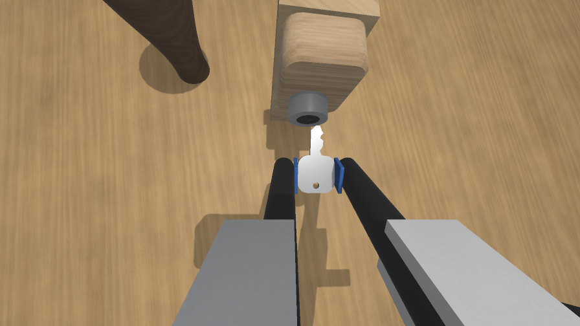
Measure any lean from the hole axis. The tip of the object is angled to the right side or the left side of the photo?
It is angled to the right side.
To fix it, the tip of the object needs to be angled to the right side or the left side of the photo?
It needs to be angled to the left side.
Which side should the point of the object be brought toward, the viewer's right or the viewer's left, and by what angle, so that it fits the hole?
The viewer's left, 3.1°
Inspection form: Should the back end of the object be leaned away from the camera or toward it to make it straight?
The back end should be leaned 11.4° toward the camera.
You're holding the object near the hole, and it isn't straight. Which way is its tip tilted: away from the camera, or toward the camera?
toward
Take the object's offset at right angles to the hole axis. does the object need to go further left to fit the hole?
yes
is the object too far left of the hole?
no
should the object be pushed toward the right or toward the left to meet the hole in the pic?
toward the left
